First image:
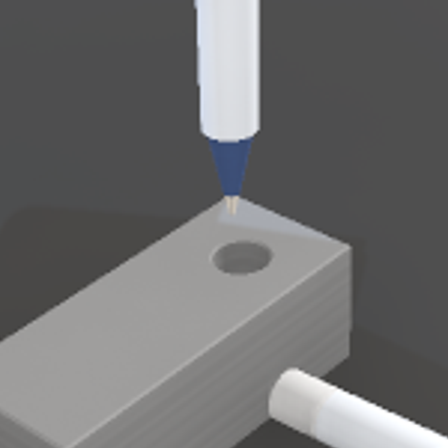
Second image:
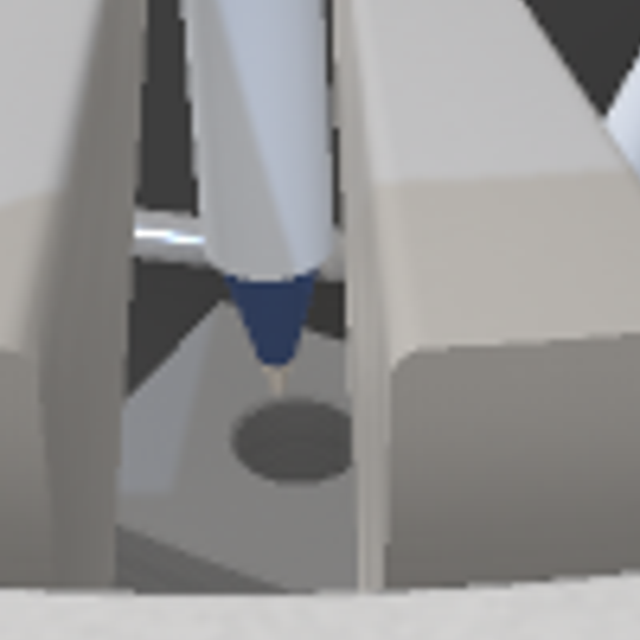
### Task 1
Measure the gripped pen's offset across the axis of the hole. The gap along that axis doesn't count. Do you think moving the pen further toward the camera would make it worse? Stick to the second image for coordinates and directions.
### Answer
Yes

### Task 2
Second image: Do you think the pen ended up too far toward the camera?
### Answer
Yes

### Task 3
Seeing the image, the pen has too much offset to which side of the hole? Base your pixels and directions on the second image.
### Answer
The left

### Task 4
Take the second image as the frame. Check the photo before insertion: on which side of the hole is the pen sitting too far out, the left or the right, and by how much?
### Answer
The left, 1.6 mm

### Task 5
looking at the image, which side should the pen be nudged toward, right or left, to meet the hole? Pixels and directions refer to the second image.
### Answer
right

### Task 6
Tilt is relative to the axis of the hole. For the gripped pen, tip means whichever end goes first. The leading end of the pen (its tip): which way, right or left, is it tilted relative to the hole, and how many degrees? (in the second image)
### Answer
Right, 2°

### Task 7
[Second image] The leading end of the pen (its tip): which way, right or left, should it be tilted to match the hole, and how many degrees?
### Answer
Left, 2°
